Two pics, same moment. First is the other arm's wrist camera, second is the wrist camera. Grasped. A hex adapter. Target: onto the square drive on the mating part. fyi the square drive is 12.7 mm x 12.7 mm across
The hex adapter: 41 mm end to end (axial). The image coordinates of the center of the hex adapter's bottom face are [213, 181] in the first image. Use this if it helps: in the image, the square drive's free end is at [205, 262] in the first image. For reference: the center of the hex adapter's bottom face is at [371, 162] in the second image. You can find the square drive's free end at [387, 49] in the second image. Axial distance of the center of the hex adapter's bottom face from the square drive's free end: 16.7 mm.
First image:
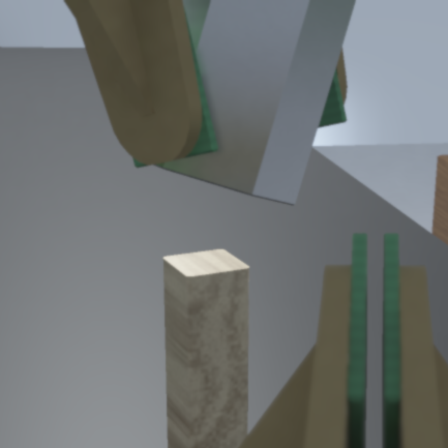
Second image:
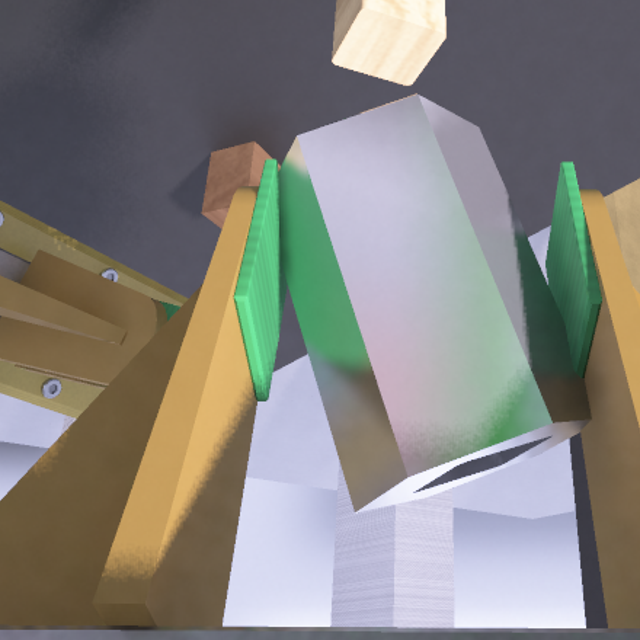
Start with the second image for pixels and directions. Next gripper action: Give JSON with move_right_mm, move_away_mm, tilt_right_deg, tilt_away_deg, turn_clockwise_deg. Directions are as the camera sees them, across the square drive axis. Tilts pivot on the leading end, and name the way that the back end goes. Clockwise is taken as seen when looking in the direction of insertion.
{"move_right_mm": 1.7, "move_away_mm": -3.7, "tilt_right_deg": -20, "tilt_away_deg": -4, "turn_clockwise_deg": 1}
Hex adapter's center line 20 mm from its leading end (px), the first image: [244, 74]
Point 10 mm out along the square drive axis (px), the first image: [205, 211]
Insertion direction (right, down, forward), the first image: [-0.05, 0.94, 0.33]
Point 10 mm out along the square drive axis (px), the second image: [386, 106]
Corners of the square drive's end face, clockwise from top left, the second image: [362, 6], [448, 34], [410, 86], [330, 63]
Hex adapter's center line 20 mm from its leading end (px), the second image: [420, 296]
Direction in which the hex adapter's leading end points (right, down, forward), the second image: [-0.33, -0.85, 0.41]
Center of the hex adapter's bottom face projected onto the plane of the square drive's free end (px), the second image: [375, 65]
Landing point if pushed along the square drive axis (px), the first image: [213, 268]
